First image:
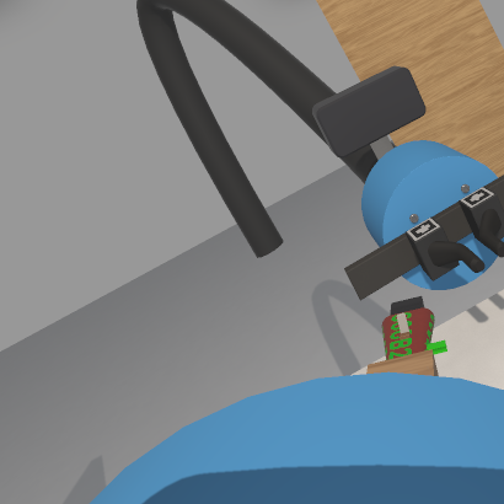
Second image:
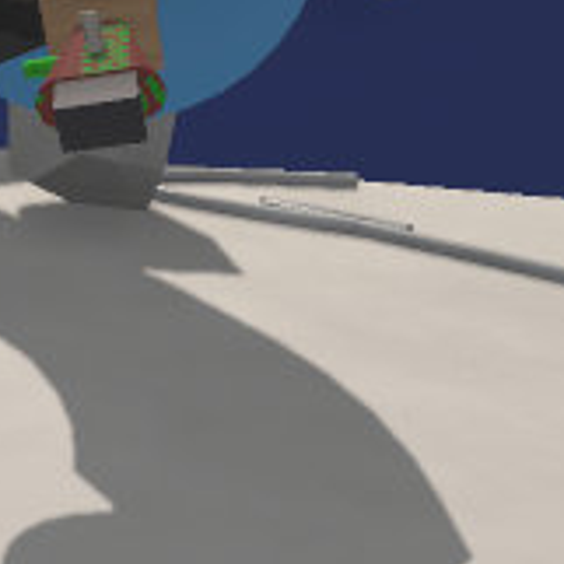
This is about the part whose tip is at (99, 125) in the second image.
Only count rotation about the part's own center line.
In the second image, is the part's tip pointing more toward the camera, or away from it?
Toward

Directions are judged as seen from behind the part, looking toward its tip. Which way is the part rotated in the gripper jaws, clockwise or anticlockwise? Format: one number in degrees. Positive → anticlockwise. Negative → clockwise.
13.3

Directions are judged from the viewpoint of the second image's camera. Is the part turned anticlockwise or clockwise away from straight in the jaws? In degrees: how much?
13.3 degrees clockwise

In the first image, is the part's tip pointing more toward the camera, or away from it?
Away
